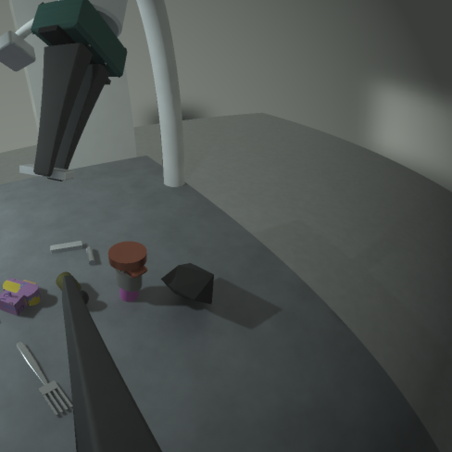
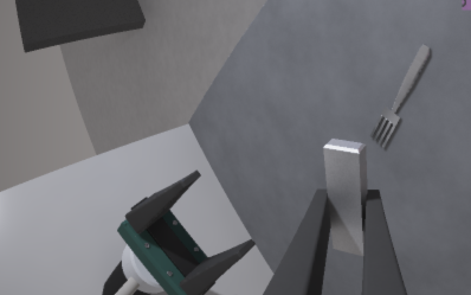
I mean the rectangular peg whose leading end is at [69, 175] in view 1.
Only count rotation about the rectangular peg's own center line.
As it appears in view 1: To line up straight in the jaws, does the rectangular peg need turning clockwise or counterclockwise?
clockwise
